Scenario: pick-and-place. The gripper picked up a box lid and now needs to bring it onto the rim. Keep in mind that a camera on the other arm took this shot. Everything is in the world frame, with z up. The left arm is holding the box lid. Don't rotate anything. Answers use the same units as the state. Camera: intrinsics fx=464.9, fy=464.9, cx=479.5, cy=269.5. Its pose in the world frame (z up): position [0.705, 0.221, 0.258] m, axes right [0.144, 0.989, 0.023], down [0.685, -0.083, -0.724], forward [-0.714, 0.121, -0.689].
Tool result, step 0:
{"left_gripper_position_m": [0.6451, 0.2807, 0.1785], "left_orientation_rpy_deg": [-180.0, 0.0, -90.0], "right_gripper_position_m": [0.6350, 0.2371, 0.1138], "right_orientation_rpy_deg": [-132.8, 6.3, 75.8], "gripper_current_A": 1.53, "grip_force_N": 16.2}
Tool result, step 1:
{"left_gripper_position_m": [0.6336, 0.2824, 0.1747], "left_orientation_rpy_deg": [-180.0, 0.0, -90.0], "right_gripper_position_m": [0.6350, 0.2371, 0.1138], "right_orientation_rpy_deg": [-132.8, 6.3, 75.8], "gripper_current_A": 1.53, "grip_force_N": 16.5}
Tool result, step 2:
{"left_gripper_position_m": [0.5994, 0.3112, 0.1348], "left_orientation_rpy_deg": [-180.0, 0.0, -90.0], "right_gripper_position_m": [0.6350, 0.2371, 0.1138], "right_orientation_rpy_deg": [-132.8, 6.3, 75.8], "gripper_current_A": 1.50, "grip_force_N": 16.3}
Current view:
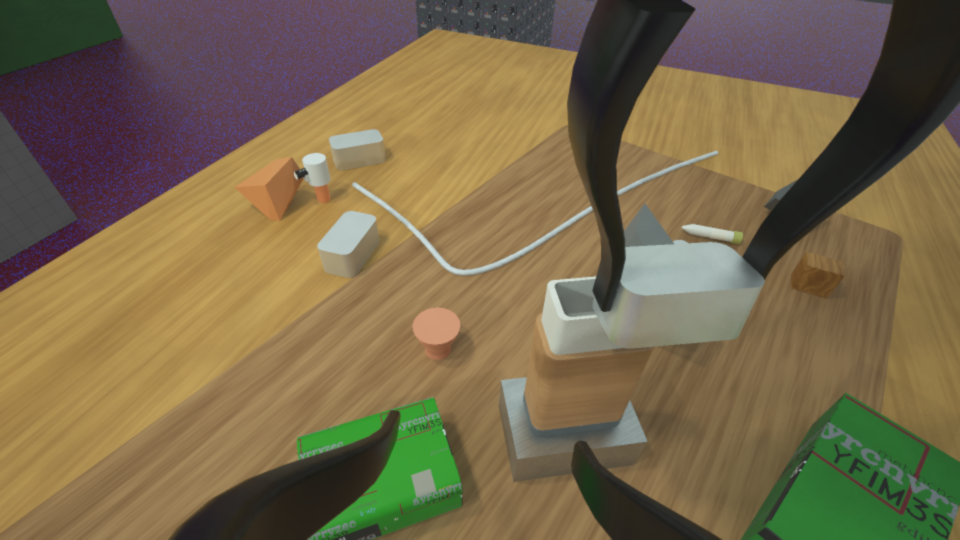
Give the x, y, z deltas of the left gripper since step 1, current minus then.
[-0.0342, 0.0288, -0.0399]

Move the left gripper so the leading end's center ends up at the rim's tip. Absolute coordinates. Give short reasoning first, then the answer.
Now at [0.5994, 0.3112, 0.1348]
Move by [-0.0167, -0.0167, -0.0026]
x: 0.5994 - 0.0167 = 0.5827
y: 0.3112 - 0.0167 = 0.2945
z: 0.1348 - 0.0026 = 0.1322
Answer: [0.5827, 0.2945, 0.1322]
